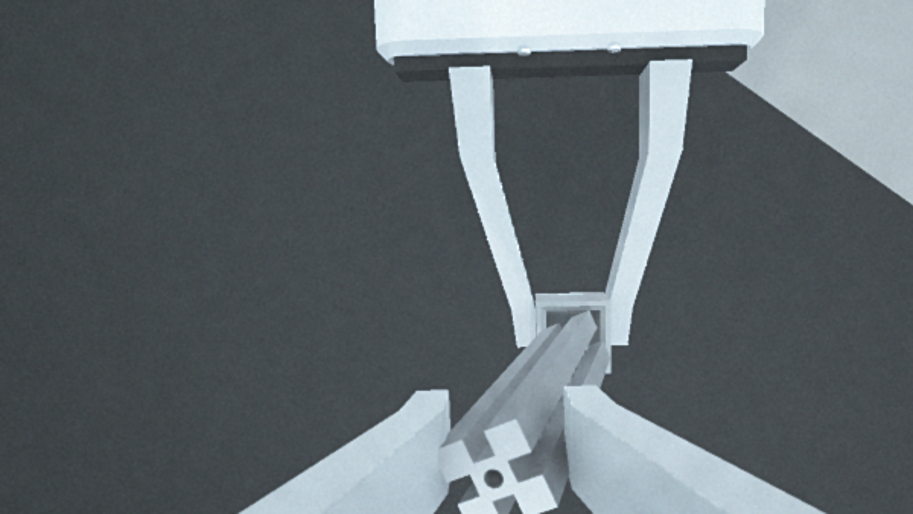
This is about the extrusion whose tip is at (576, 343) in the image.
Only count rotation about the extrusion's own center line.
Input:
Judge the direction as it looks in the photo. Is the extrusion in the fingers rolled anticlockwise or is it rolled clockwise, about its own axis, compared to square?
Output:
Anticlockwise
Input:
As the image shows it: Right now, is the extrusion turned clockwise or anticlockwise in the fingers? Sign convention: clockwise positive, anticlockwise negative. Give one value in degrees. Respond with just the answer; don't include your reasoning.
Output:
-24
